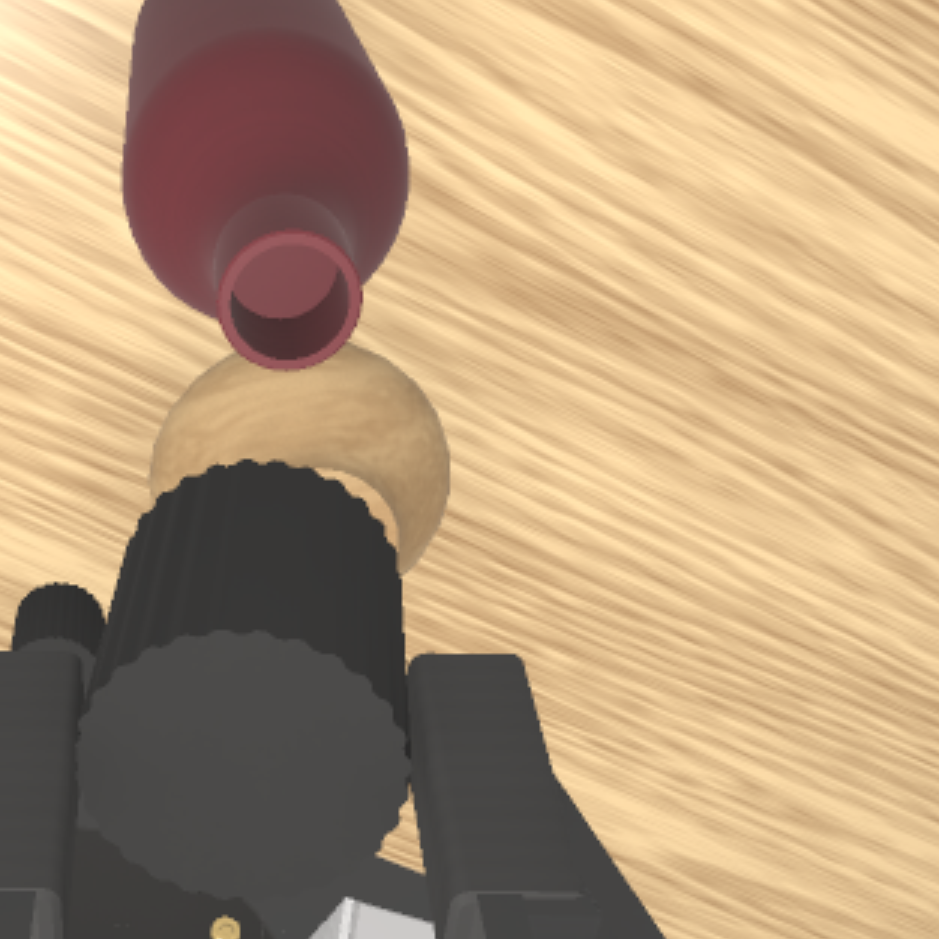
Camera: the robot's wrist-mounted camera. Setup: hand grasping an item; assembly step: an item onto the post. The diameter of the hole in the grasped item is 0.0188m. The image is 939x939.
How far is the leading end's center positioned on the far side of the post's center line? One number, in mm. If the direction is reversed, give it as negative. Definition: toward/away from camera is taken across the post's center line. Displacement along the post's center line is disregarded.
-2
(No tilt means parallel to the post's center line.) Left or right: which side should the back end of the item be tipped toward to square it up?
Right
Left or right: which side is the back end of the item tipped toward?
Left
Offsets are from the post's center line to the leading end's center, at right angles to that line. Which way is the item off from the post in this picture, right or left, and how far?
Left, 7 mm
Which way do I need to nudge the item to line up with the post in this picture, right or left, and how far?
Right, 7 mm
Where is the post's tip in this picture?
(289, 303)
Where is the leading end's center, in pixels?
(260, 586)
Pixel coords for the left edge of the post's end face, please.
(217, 316)
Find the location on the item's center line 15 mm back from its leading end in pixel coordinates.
(249, 688)
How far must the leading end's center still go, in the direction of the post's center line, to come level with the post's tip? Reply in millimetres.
67 mm
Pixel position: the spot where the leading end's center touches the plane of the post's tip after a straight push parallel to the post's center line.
(229, 299)
